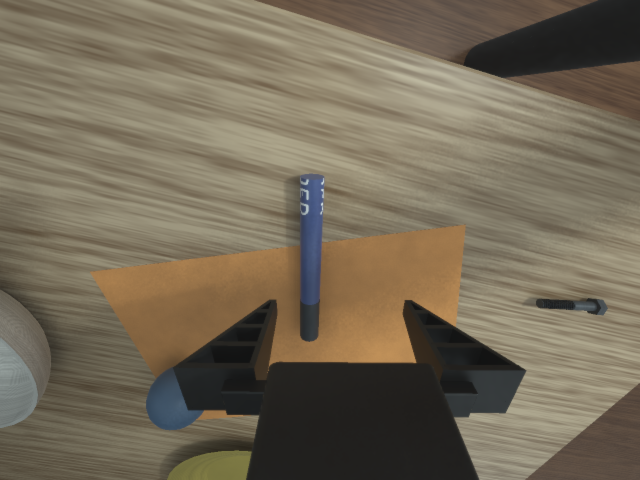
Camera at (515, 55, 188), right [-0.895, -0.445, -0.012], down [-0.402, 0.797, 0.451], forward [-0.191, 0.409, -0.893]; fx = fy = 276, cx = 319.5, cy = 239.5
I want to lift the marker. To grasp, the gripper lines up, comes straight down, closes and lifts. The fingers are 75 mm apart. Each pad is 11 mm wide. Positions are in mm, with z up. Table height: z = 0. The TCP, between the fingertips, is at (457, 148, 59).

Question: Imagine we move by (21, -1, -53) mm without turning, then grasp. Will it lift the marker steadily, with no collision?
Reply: Yes
